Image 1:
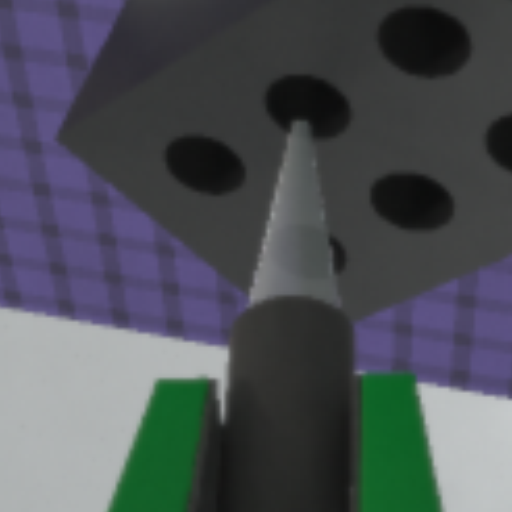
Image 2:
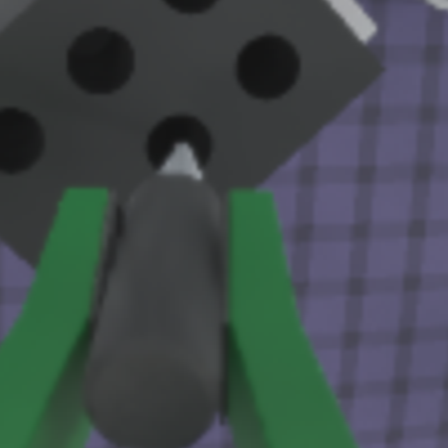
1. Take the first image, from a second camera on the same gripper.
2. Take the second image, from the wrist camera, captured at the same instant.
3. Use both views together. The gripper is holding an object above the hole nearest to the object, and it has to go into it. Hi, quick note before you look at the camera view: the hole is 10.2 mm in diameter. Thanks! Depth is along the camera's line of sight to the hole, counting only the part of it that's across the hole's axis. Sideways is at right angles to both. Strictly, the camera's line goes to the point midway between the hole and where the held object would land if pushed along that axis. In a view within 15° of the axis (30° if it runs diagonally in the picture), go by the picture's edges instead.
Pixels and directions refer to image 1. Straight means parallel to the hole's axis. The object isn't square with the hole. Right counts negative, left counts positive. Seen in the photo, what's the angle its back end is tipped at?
-12°
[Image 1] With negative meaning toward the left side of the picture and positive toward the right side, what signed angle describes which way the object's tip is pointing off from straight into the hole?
-12°
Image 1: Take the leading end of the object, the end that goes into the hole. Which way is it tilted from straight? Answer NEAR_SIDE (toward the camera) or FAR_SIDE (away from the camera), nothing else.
FAR_SIDE
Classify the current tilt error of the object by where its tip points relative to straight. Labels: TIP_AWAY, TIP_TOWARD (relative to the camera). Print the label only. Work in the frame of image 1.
TIP_AWAY
